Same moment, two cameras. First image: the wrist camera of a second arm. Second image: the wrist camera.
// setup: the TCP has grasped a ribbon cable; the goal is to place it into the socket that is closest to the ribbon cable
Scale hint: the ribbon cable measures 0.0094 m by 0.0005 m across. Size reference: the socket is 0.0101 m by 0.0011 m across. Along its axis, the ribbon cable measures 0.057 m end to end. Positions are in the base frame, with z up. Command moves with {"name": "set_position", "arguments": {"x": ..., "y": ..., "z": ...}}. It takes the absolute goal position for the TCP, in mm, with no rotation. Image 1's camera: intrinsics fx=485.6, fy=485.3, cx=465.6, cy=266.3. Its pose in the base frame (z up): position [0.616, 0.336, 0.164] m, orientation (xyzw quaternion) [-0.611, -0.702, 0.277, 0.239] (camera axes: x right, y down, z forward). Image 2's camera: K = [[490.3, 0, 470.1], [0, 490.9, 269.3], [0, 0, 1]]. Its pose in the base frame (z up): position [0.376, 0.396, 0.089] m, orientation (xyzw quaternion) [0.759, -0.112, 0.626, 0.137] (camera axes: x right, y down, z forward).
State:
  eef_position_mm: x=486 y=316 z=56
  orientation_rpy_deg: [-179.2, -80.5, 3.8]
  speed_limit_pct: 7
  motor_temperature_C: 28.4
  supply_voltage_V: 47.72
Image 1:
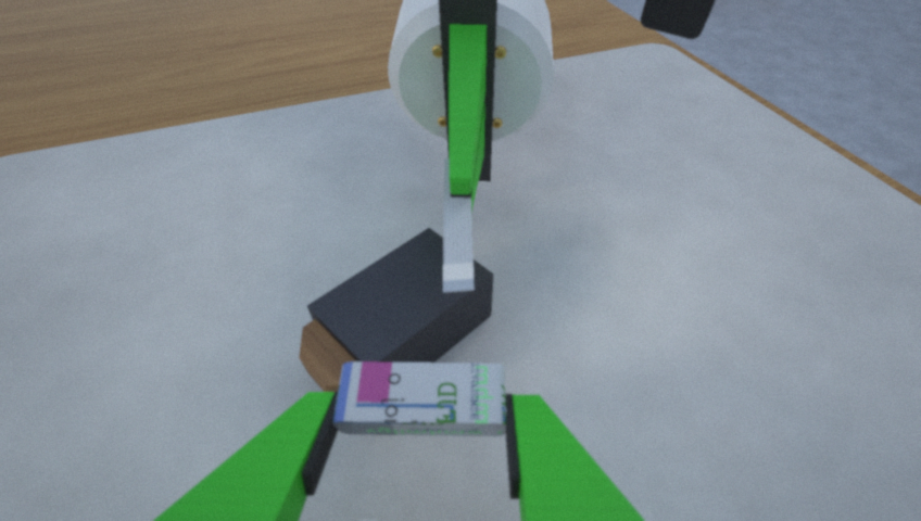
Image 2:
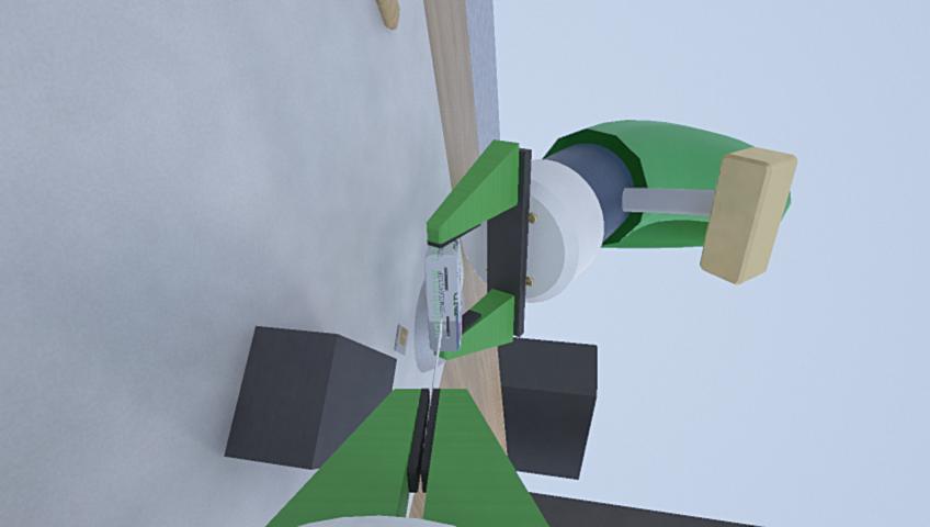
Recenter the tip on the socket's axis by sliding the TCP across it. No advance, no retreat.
{"name": "set_position", "arguments": {"x": 486, "y": 319, "z": 56}}

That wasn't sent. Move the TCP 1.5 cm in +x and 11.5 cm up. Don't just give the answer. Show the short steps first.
Now at x=486 y=316 z=56
Move by x=15 y=0 z=115
x: 486 + 15 = 501
y: 316 + 0 = 316
z: 56 + 115 = 171
Answer: {"name": "set_position", "arguments": {"x": 501, "y": 316, "z": 171}}
